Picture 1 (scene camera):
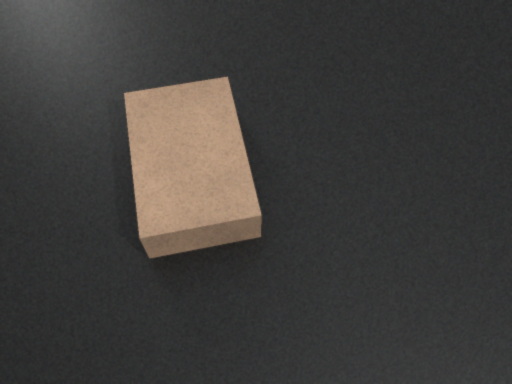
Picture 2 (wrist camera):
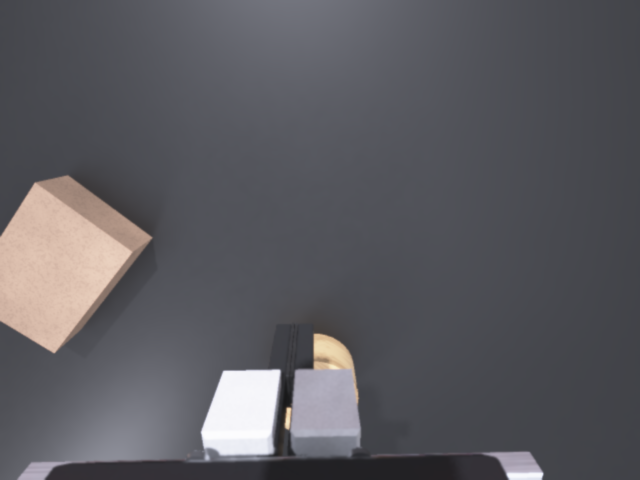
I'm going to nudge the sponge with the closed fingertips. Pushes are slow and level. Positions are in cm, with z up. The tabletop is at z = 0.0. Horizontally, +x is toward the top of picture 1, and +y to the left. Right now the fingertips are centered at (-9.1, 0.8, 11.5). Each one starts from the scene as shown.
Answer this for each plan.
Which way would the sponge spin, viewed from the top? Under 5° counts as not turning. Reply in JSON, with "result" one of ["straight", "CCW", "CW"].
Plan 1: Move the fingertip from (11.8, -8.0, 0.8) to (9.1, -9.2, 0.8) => {"result": "CW"}
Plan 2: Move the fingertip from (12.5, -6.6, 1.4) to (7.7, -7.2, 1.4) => {"result": "straight"}
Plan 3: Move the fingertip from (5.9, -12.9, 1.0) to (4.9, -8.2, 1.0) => {"result": "straight"}
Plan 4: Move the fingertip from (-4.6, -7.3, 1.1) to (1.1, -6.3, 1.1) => {"result": "CW"}
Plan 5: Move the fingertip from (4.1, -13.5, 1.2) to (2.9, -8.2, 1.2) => {"result": "CW"}
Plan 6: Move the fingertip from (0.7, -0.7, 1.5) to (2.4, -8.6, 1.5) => {"result": "CCW"}
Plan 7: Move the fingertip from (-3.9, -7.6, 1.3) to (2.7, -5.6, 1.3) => {"result": "CW"}
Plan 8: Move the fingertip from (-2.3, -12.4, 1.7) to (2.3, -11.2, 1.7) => {"result": "CCW"}
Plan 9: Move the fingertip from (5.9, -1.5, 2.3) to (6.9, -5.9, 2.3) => {"result": "CW"}
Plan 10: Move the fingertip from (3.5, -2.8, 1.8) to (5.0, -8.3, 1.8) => {"result": "straight"}
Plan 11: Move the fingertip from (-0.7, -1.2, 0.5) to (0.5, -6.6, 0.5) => {"result": "CCW"}
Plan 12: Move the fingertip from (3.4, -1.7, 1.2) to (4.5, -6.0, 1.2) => {"result": "straight"}
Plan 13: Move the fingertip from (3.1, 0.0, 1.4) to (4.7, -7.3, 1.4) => {"result": "straight"}
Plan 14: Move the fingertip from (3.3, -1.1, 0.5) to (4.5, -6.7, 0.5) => {"result": "straight"}
